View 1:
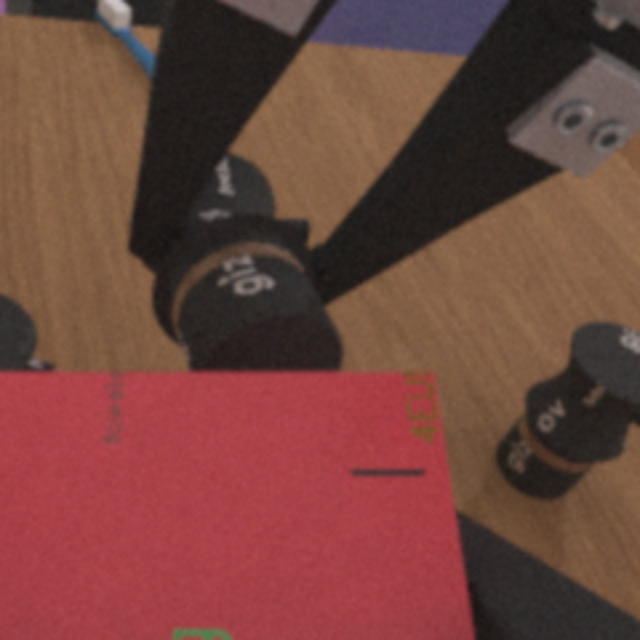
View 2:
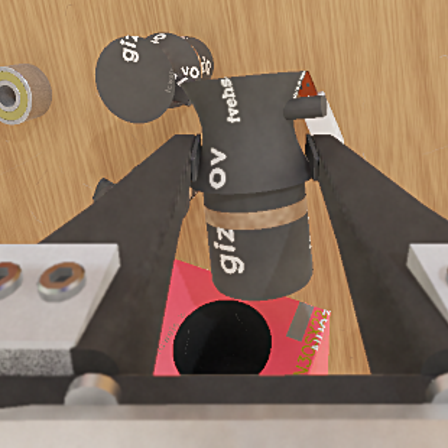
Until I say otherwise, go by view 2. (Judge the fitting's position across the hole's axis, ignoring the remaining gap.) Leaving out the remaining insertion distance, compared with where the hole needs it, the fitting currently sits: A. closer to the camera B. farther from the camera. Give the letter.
B

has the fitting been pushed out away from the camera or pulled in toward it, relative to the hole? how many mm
pushed out away from the camera, 4.1 mm

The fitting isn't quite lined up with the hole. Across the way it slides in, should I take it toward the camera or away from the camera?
toward

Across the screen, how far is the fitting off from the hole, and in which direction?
13.5 mm to the right

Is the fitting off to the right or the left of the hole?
It's off to the right.

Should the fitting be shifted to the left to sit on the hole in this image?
Yes

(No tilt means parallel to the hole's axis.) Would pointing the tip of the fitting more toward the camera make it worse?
Yes
